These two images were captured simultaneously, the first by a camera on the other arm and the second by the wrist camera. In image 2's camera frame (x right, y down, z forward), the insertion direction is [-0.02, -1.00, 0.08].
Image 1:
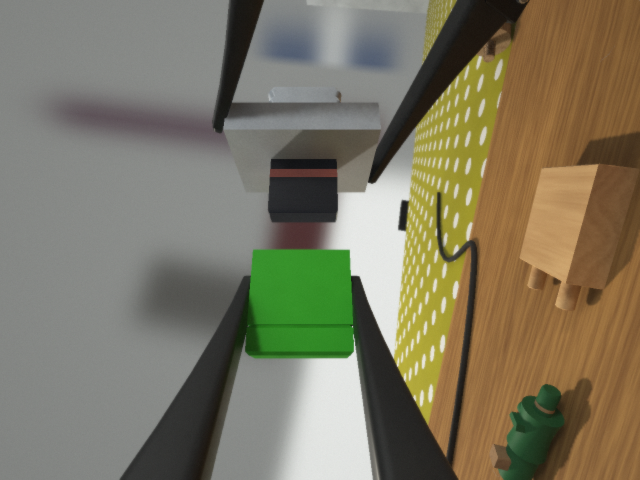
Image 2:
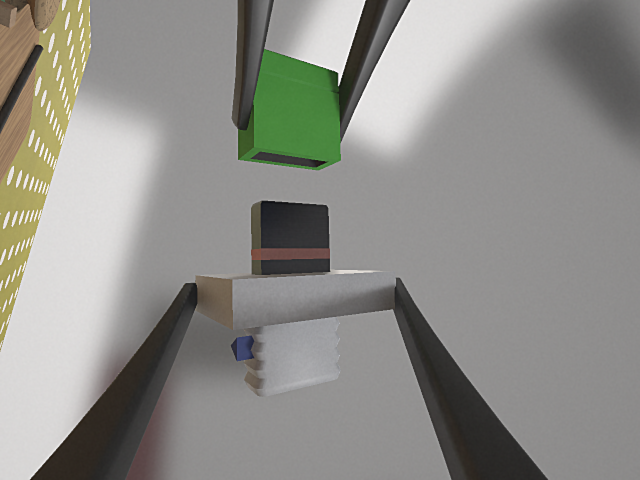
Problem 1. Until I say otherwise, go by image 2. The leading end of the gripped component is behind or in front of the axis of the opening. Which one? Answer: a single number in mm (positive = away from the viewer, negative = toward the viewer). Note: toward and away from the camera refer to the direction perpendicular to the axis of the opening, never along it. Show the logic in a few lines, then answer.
Image 2: leading end at (290, 204), opening at (290, 160)
Image 1: leading end at (303, 217), opening at (302, 257)
Let g be the gap along the axis, d the offset away from image 2's camera, and s the offset to the right in image 2
s ≈ -0.2 mm
In image 2 it looks 15.3 mm out along the axis: 0.96 g + 0.28 d = 15.3
In image 1 it looks 15.0 mm out along the axis: 0.94 g - 0.31 d + 0.14 s = 15.0
Solving: g = 16.0 mm, d = -0.1 mm
=> -0.1
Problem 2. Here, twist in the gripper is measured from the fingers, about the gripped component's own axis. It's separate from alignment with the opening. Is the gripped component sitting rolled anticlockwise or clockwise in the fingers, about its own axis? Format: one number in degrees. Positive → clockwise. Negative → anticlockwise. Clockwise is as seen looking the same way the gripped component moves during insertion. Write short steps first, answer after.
Across its leading end, its midline runs from (257, 202) to (320, 206)
Square in the fingers, that would run from (255, 205) to (325, 203)
So it's rolled about 30° clockwise
=> 30
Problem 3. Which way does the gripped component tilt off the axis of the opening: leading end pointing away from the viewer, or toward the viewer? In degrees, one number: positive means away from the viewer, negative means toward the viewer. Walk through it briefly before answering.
If it were straight, the gripped component would be seen about 81° from end-on
It's seen about 81° from end-on
Its rear end leans 81 - 81 = 0°
=> 0
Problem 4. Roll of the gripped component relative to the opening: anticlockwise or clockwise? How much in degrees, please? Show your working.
Across its leading end, its midline runs from (257, 202) to (320, 206)
Matched to the opening, that would run from (257, 202) to (320, 206)
So it's rolled about 0°
=> 0°
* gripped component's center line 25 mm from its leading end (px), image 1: (304, 163)
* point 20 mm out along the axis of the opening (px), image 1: (303, 208)
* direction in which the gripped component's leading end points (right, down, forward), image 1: [0.00, 0.91, -0.41]
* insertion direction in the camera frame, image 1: [0.00, 0.91, -0.41]
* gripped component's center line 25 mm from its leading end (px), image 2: (292, 275)
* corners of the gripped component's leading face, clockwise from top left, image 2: (252, 204), (262, 200), (326, 204), (314, 208)
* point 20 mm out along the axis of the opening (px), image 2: (291, 215)
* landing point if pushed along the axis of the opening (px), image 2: (289, 160)
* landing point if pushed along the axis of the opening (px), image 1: (302, 257)
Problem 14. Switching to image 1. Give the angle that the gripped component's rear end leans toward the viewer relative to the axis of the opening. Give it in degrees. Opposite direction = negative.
0
